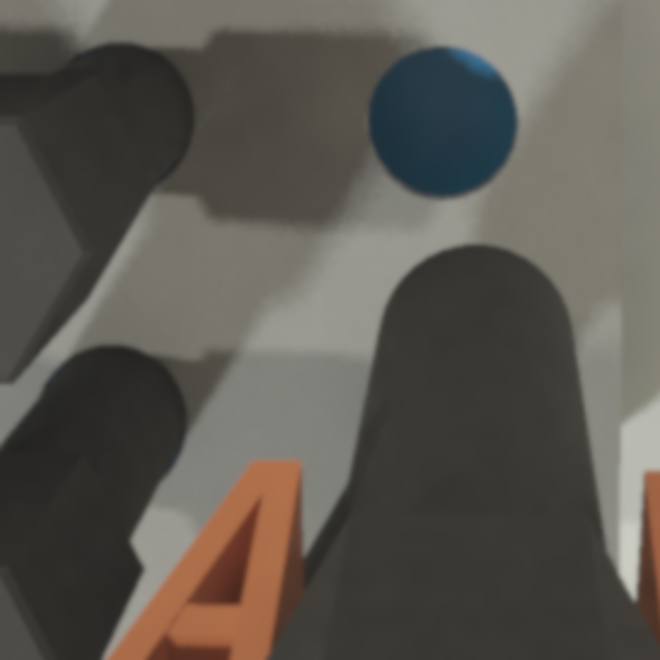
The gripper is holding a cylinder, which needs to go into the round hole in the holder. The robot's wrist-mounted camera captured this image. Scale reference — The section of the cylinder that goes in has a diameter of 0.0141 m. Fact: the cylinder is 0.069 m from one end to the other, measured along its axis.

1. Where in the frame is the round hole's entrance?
[442, 122]
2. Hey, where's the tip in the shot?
[475, 342]
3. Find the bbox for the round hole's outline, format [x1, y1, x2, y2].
[366, 46, 517, 199]
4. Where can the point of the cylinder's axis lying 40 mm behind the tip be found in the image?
[469, 628]
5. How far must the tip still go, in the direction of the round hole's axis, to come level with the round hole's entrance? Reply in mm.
Hard to tell from nearly end-on: about 31 to 49 mm. A look from the side would settle it.
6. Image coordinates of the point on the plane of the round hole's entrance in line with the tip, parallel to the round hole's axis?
[479, 208]
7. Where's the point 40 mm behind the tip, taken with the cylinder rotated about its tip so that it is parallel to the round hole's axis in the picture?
[469, 596]
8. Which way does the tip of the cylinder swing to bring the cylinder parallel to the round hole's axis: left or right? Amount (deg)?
0°
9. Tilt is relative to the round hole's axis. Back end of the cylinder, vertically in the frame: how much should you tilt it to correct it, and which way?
2°, up
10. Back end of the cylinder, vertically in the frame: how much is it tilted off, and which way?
2°, down
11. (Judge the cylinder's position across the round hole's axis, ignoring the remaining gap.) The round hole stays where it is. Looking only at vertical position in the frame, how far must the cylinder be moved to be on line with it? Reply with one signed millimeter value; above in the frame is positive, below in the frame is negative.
+8.3 mm
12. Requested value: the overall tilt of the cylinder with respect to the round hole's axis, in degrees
2°
